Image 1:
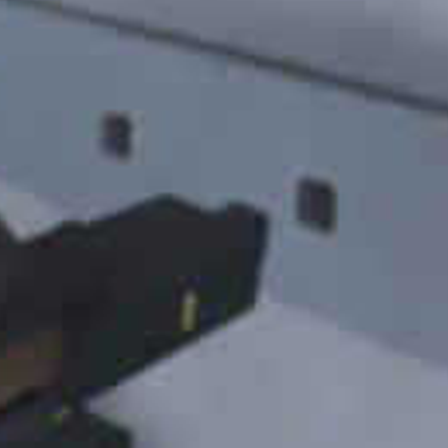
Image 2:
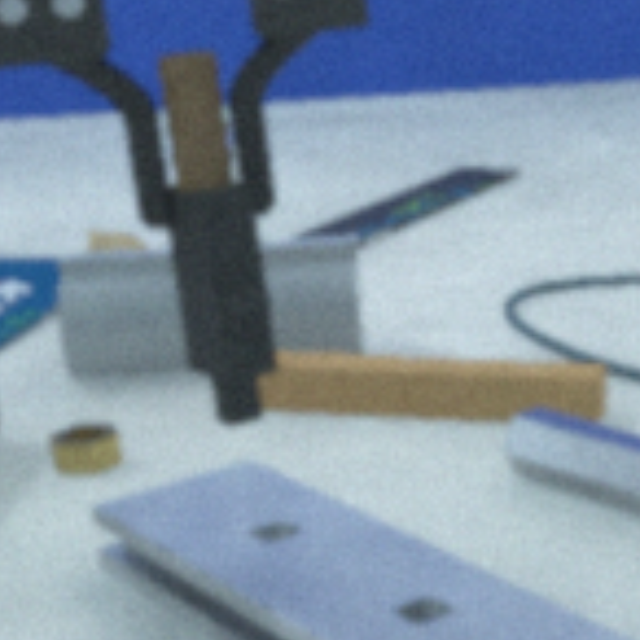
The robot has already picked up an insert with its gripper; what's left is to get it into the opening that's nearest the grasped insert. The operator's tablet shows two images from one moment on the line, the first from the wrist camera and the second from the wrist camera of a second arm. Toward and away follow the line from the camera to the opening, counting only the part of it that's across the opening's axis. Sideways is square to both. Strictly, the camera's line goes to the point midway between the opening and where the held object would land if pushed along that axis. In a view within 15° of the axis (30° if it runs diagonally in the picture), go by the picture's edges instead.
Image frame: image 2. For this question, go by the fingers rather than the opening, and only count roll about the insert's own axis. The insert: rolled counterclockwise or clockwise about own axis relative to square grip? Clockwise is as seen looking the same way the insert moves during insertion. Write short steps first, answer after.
Across its leading end, its midline runs from (222, 424) to (258, 415)
Square in the fingers, that would run from (220, 423) to (260, 417)
So it's rolled about 23° counterclockwise
=> counterclockwise
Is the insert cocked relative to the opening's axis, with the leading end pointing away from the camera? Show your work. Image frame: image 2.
If it were straight, the insert would be seen about 72° from end-on
It's seen about 75° from end-on
Its back end leans 75 - 72 = 3° away from the camera, so its leading end points toward the camera
=> no
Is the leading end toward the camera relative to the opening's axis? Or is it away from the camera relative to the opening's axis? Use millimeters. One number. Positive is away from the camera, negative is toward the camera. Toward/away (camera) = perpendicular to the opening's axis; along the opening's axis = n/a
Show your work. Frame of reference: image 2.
Image 2: leading end at (240, 420), opening at (275, 531)
Image 1: leading end at (249, 230), opening at (315, 205)
Let g be the gap along the axis, d the offset away from image 2's camera, and s the offset to the right in image 2
s ≈ -3.7 mm
In image 2 it looks 18.5 mm out along the axis: 0.93 g + 0.37 d = 18.5
In image 1 it looks -0.2 mm across the axis (down is positive): 0.86 d + 0.51 s = -0.2
Solving: g = 19.1 mm, d = 2.0 mm
=> 2.0
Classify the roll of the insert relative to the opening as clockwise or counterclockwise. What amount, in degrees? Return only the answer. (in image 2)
clockwise, 5 deg
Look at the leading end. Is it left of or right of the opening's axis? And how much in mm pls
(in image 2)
left, 3.7 mm
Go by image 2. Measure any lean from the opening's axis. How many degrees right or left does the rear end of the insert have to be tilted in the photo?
2° right.
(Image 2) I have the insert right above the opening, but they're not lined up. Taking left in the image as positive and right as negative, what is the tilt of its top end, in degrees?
2°
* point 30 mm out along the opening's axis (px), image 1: (169, 264)
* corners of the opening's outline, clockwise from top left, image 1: (297, 173), (337, 186), (334, 238), (294, 223)
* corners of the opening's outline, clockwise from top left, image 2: (244, 531), (282, 519), (306, 531), (267, 544)
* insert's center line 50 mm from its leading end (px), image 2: (194, 111)
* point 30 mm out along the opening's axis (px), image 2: (257, 356)
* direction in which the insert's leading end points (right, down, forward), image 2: [0.10, 0.97, 0.23]
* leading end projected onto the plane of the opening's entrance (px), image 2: (251, 529)
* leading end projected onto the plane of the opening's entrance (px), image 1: (336, 195)
